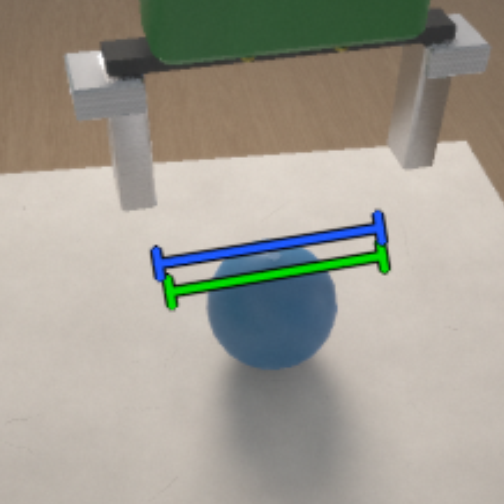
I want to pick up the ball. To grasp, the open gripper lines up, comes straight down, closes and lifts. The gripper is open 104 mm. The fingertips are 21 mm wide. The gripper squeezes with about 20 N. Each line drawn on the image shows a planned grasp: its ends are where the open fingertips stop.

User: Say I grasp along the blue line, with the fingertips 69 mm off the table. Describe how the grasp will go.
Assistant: The fingers miss it, and close on air.
